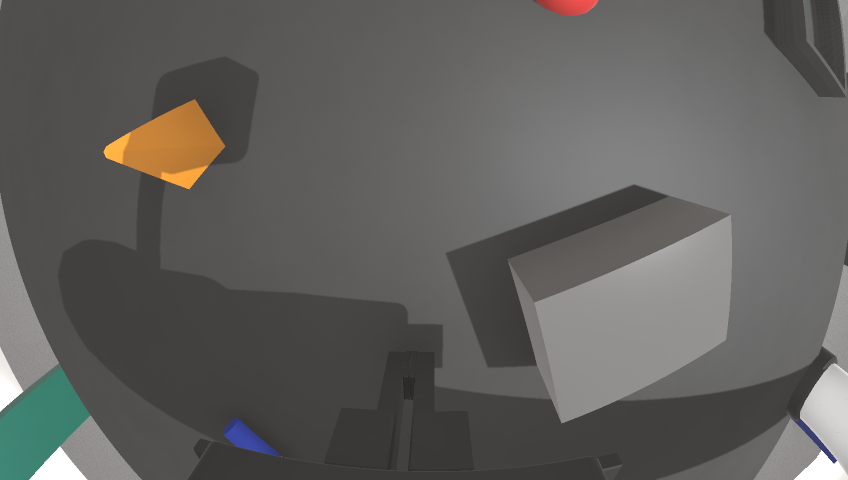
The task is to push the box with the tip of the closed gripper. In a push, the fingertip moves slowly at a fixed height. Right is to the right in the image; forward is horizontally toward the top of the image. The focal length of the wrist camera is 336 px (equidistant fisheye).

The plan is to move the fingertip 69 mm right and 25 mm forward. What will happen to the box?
It slides along with almost no turn.

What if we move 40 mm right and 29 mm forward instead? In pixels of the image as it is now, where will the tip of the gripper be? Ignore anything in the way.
(505, 307)
